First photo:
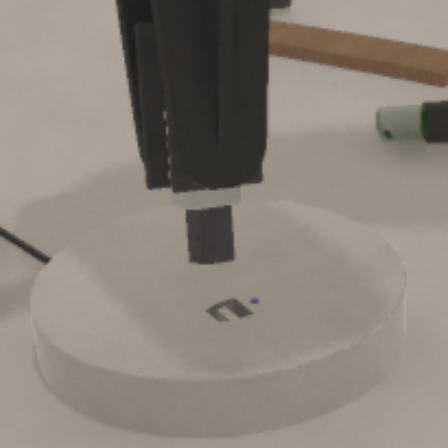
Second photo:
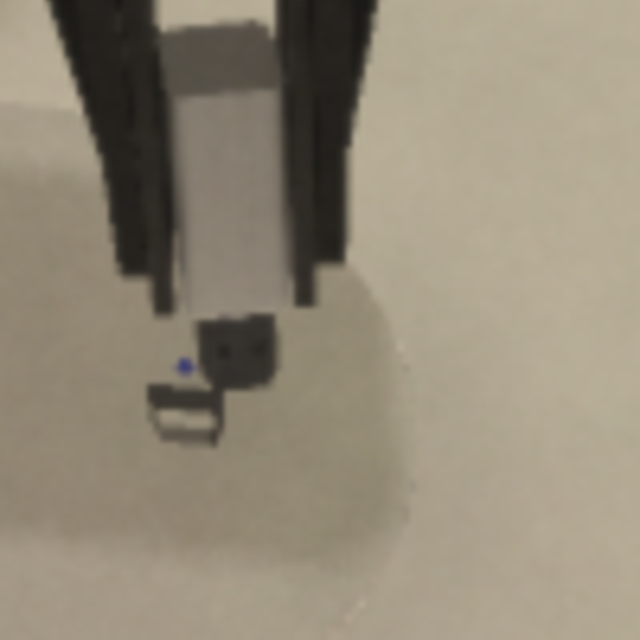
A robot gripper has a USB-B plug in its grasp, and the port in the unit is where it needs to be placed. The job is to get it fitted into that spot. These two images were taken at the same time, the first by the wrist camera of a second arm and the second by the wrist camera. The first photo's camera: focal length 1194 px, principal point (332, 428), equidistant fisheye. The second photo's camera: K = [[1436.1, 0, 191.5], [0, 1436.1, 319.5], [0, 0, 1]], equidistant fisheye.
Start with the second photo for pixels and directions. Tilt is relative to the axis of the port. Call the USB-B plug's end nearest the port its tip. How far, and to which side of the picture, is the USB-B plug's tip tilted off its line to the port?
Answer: 18° to the right
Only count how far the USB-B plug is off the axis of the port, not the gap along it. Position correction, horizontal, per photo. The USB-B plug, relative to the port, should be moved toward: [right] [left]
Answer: Left
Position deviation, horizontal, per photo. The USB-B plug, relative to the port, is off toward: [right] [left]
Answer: Right
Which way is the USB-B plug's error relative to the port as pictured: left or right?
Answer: Right
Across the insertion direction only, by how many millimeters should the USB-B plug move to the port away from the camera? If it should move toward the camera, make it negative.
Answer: +4 mm
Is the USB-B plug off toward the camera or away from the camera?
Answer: toward the camera
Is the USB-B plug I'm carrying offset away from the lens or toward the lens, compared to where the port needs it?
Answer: It's offset toward the lens.
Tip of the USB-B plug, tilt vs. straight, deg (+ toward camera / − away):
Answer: 3°
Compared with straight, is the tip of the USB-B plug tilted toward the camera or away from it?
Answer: The tip is tilted 3° toward the camera.
